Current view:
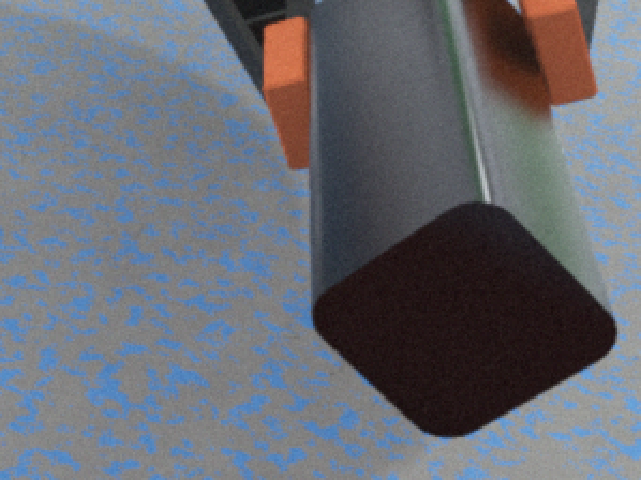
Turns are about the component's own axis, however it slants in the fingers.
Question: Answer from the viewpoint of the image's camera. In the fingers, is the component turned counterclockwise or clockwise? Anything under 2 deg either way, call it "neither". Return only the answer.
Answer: counterclockwise
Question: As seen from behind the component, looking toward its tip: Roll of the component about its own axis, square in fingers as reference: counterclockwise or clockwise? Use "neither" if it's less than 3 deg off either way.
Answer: clockwise
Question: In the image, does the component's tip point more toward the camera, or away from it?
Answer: toward
